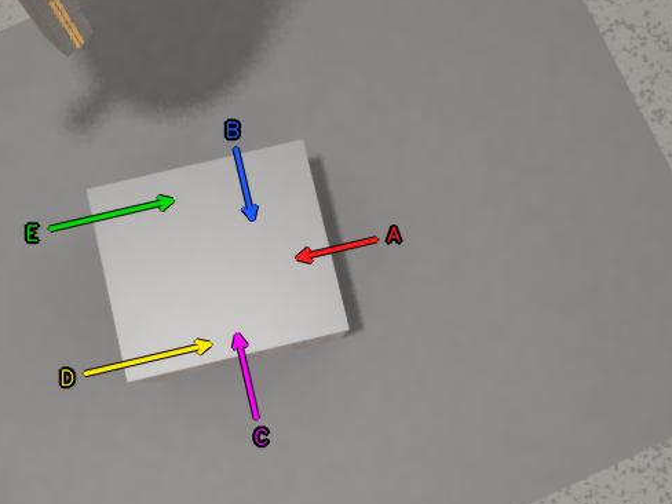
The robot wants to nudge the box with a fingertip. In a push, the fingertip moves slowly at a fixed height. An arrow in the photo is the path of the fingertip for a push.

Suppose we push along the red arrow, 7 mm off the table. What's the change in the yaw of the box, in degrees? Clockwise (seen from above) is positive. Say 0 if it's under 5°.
0
